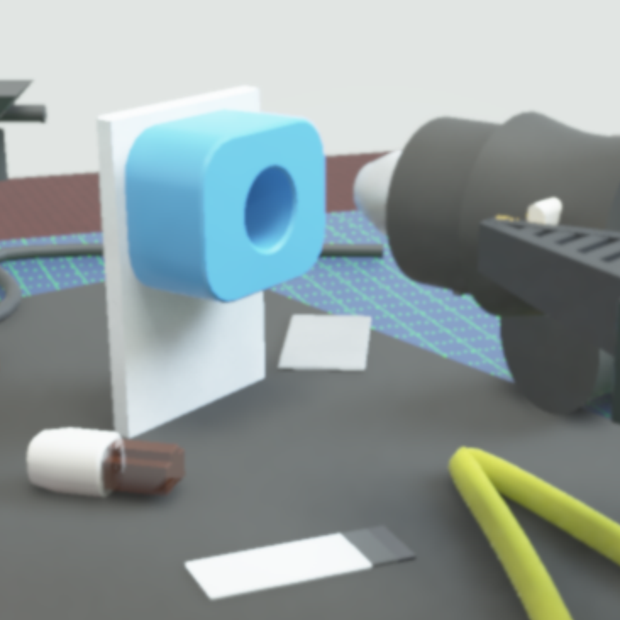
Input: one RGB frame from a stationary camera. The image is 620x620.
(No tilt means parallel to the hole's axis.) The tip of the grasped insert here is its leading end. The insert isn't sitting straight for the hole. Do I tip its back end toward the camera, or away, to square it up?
Away

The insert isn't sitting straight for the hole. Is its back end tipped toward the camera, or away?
Toward

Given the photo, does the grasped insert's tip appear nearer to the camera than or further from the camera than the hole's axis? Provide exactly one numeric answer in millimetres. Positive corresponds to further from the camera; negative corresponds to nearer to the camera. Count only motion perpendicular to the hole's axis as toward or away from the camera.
-36

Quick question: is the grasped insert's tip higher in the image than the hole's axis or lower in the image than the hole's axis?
Higher

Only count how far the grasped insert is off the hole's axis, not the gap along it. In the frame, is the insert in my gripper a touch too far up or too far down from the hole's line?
up

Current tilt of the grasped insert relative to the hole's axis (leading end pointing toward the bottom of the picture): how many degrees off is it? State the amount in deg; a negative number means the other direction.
-1

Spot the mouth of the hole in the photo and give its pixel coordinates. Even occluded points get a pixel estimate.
(271, 209)

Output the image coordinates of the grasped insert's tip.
(370, 189)

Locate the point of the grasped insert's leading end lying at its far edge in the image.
(385, 192)

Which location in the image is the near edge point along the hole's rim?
(246, 205)

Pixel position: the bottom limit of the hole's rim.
(265, 250)

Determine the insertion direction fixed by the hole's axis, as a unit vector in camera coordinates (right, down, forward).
[-0.83, -0.21, 0.51]

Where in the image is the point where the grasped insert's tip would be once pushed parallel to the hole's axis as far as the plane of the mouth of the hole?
(178, 159)
